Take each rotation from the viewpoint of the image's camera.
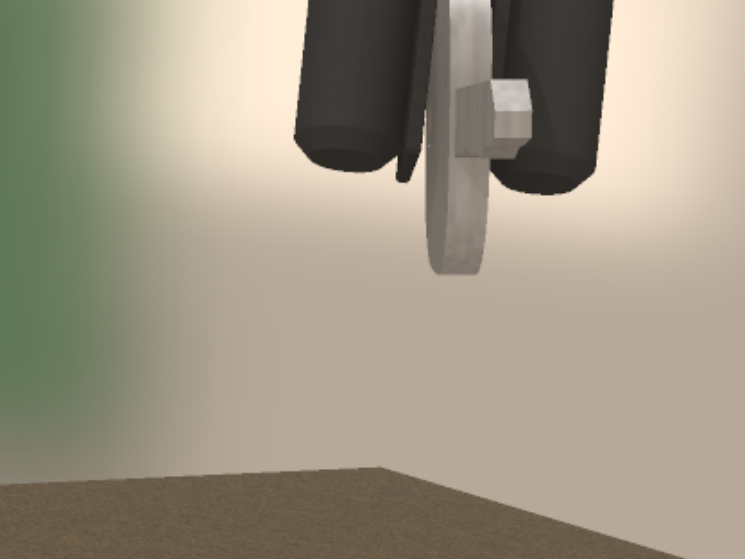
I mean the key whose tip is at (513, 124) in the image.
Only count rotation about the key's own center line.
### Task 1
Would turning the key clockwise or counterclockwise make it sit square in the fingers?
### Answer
Clockwise

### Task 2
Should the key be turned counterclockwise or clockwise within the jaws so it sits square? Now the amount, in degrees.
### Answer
7 deg clockwise
